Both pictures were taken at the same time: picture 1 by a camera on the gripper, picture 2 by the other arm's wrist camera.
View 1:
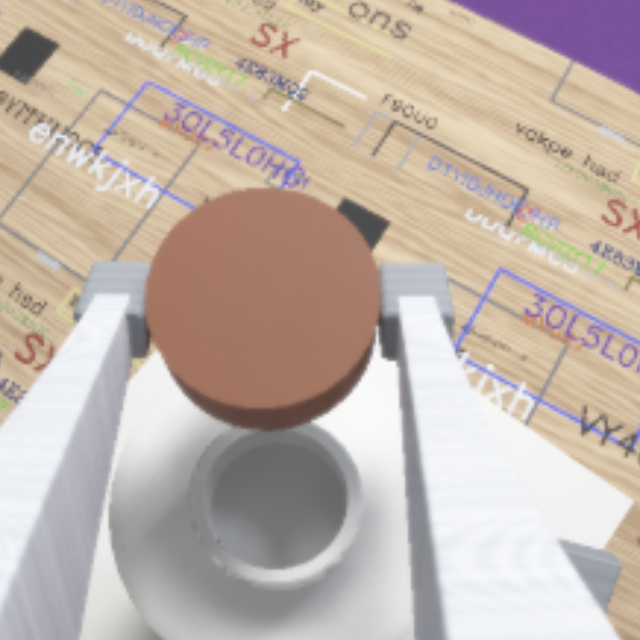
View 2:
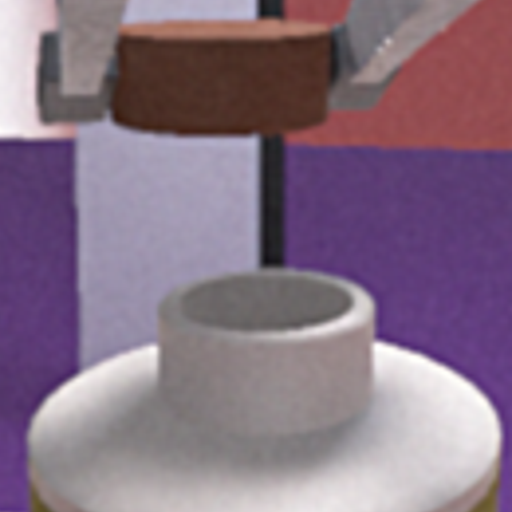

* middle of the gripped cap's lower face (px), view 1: (267, 325)
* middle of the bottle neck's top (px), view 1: (275, 498)
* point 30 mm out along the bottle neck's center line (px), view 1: (264, 465)
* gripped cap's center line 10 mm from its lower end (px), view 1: (263, 303)
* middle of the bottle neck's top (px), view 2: (266, 300)
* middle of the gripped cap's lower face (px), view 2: (220, 118)
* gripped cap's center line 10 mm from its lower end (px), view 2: (220, 54)
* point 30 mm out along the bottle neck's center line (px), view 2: (266, 86)
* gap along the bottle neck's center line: 21.9 mm
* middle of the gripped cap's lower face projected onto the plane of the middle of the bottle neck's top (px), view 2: (221, 254)
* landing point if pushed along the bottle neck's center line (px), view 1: (274, 365)

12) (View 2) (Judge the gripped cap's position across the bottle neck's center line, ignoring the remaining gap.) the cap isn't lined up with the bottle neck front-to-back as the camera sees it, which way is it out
back, away from the camera

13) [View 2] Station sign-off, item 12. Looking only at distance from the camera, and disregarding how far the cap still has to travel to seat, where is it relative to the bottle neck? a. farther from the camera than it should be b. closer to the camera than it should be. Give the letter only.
a

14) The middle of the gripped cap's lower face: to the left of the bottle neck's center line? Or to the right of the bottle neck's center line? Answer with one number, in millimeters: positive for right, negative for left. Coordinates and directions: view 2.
-6.6

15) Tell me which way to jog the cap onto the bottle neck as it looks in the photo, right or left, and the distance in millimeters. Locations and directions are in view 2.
Right, 6.6 millimeters

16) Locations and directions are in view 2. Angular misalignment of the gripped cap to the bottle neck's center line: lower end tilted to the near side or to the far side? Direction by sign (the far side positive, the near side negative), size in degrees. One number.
0

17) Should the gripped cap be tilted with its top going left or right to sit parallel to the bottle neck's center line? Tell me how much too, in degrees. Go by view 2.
0 deg

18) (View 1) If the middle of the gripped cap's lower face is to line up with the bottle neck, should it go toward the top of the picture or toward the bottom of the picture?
down
